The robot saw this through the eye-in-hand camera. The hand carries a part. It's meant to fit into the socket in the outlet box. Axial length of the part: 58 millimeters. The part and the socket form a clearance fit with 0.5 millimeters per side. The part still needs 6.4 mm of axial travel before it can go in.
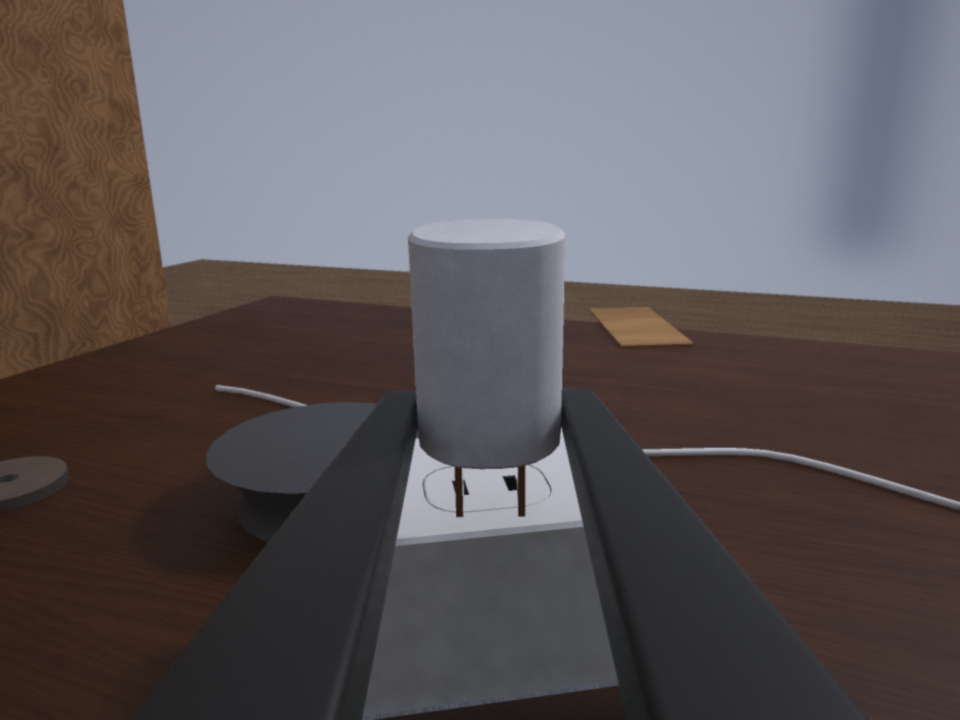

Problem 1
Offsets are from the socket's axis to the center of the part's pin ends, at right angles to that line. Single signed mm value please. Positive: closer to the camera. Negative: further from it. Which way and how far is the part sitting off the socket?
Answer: 23.5
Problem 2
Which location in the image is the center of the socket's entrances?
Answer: (486, 485)
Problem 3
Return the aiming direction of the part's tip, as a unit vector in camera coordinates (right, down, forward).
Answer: [0.02, 0.94, 0.34]
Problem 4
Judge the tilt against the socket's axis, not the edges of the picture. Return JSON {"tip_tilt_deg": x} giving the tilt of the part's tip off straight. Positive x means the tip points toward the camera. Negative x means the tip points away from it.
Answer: {"tip_tilt_deg": -3}
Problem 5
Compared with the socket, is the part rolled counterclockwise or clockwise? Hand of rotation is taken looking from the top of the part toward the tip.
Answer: clockwise
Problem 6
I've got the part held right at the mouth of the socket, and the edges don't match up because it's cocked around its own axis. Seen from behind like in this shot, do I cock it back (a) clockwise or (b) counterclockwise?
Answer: b
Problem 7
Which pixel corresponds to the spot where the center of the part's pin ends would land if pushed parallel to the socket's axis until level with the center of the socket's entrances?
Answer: (490, 536)
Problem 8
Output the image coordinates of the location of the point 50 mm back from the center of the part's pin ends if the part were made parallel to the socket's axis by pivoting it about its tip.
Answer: (487, 272)
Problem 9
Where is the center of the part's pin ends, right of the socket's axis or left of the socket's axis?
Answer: right
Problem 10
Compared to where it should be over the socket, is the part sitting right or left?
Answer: right
